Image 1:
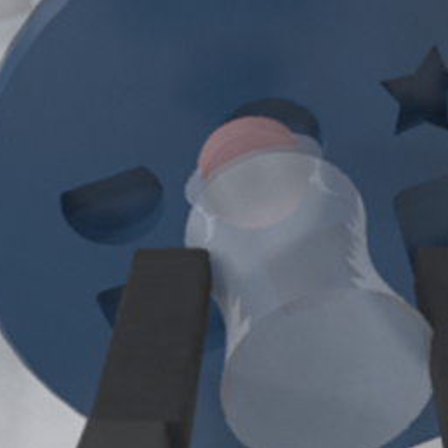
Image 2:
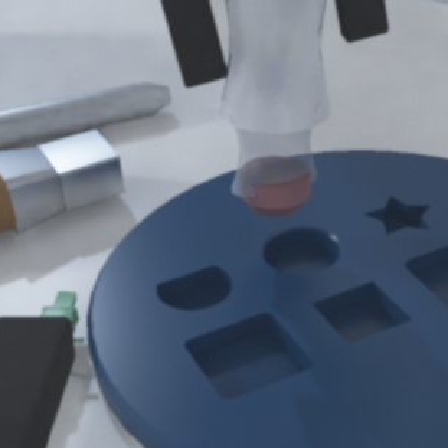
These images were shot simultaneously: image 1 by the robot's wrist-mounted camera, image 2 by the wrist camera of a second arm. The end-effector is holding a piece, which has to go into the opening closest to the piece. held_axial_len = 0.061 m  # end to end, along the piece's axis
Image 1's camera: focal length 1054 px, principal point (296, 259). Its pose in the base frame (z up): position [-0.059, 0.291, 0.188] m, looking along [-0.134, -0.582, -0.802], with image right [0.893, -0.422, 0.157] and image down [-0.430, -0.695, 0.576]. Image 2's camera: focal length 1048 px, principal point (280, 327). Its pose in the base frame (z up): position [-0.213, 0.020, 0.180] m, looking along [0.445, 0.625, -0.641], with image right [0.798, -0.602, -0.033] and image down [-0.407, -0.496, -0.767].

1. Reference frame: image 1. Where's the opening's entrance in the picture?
(270, 149)
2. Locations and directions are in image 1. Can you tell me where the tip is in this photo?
(247, 156)
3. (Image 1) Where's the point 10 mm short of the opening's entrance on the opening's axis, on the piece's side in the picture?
(277, 177)
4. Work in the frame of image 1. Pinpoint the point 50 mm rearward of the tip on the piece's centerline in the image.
(311, 327)
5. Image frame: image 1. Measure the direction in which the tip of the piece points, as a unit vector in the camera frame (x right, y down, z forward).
[-0.21, -0.53, 0.82]
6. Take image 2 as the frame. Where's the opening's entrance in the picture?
(301, 249)
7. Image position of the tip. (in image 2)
(274, 204)
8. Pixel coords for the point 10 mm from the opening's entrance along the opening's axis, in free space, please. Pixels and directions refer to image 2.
(300, 217)
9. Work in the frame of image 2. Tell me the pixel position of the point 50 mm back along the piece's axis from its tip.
(275, 10)
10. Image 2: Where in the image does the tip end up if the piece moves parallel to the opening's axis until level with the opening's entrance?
(276, 240)
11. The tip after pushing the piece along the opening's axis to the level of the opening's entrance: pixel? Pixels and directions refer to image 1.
(239, 124)
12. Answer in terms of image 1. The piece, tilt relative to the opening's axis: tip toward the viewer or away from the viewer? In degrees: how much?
away, 2°
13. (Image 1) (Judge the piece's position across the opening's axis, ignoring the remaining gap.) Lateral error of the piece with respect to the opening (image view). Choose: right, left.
Left
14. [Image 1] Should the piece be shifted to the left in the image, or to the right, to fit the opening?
It should be shifted to the right.
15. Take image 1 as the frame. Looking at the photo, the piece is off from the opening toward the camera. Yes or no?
Yes
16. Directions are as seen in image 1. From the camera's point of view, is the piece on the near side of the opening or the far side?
The near side.
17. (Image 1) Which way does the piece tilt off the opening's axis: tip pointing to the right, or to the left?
left
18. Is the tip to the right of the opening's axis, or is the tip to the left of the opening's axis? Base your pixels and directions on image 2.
left
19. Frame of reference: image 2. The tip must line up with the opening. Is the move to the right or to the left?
right
